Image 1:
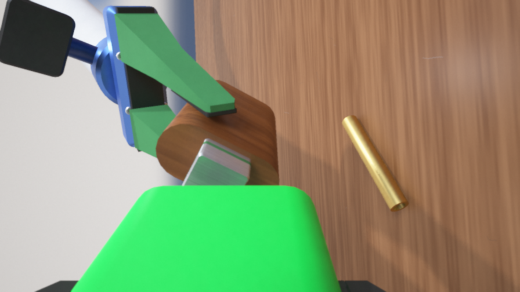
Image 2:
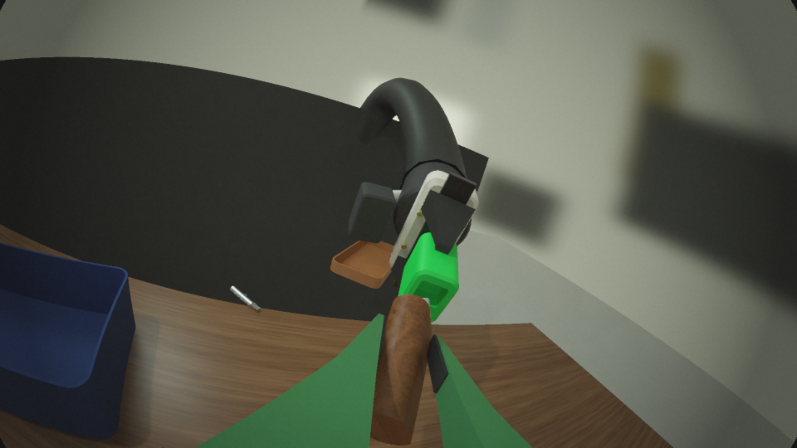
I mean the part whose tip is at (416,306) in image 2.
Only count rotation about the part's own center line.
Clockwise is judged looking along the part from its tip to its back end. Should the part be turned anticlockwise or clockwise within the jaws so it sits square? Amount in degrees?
28.0 degrees anticlockwise
